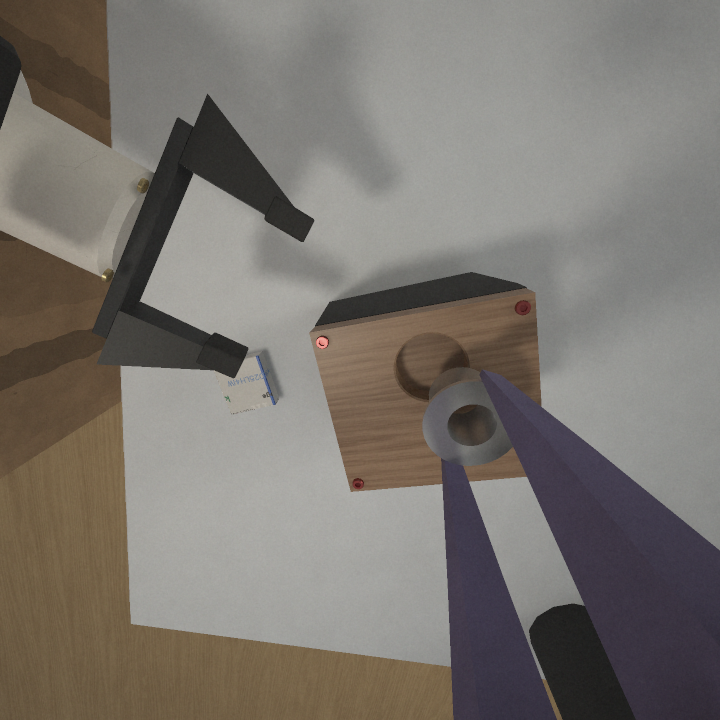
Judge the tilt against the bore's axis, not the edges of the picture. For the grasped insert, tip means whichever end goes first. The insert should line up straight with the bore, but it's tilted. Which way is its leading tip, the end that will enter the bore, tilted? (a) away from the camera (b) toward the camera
b
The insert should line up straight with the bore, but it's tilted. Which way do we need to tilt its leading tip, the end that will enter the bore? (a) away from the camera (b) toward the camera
a
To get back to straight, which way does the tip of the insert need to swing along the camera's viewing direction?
Away from the camera
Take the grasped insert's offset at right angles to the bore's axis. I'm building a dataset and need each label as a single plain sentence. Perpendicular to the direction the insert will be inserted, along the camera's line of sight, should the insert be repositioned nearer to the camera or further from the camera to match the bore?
It should be repositioned nearer to the camera.
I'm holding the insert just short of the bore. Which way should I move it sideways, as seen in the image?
Left.
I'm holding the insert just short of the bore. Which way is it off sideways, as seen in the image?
Right.
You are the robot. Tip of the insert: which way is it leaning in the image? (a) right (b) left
b
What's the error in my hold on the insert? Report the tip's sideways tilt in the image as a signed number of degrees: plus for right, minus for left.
-2°
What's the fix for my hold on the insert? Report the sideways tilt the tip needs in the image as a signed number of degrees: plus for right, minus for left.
2°
